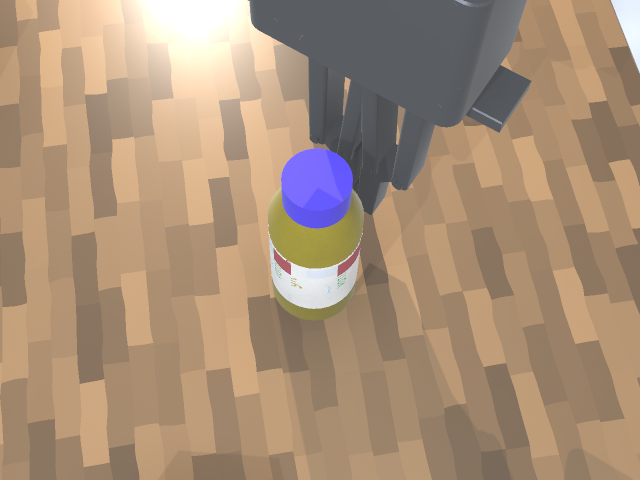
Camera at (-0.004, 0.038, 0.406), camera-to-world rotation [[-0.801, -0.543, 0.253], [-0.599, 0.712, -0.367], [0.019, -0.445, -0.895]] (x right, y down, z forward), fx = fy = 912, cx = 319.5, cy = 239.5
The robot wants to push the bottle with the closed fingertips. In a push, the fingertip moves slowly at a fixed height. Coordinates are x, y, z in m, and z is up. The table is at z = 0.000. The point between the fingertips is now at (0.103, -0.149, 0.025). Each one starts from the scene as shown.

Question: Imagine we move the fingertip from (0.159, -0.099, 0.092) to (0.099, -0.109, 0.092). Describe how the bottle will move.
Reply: It starts to tip over.

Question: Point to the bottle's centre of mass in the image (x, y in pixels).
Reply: (315, 241)

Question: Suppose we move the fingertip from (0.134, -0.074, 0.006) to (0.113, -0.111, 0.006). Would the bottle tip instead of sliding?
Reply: No

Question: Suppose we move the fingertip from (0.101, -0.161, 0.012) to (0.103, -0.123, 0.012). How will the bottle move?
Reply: It slides along, and stays upright.
